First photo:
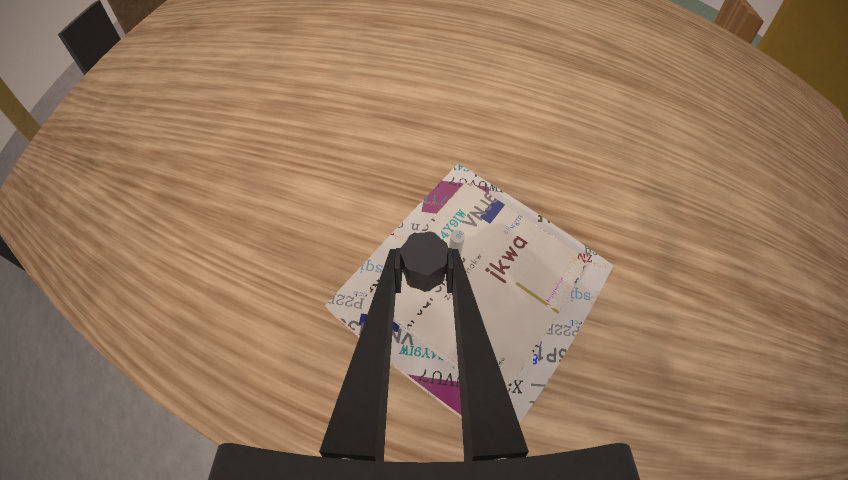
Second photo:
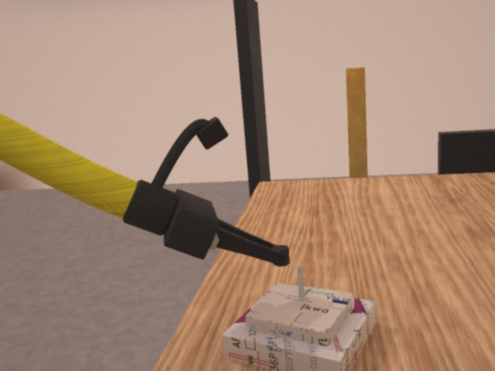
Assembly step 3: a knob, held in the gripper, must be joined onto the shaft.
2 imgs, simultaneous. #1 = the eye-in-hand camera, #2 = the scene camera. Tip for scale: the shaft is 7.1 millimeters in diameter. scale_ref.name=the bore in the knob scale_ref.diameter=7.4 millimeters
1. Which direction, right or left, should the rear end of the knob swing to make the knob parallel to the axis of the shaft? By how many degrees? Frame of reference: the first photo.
0°
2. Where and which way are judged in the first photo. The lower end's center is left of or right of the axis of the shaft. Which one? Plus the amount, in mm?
left, 14.1 mm
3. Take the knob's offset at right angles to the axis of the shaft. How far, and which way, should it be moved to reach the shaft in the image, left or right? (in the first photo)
14.1 mm right
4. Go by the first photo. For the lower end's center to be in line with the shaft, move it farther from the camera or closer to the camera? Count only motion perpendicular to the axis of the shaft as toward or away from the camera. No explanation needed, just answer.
farther
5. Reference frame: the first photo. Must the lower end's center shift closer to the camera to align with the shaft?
no
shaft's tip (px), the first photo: (457, 236)
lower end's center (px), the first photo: (424, 271)
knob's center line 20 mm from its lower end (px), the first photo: (424, 253)
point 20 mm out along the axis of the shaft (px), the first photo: (461, 215)
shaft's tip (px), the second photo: (300, 267)
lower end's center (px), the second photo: (281, 263)
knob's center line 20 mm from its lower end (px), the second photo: (280, 248)
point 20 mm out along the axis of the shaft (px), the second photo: (299, 251)
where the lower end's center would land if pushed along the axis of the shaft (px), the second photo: (281, 264)
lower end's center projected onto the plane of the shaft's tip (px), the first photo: (424, 272)
